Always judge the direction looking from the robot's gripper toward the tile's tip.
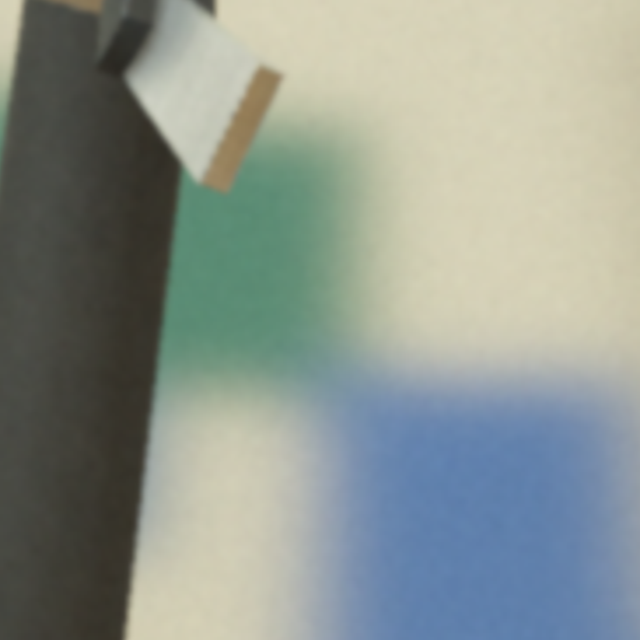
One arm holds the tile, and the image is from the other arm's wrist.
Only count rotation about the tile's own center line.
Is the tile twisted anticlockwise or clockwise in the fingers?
anticlockwise

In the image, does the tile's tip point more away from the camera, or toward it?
toward
